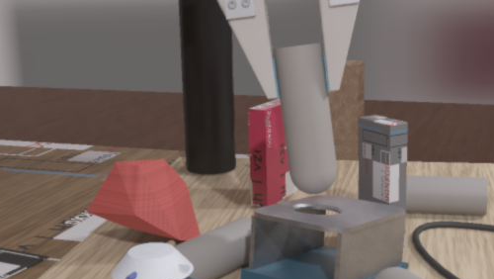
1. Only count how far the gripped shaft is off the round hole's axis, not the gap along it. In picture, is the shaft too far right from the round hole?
No

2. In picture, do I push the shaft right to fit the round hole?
Yes

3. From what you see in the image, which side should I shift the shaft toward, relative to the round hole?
The right

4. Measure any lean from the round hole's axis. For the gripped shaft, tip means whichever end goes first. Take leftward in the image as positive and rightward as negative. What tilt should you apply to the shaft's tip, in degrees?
10.7°
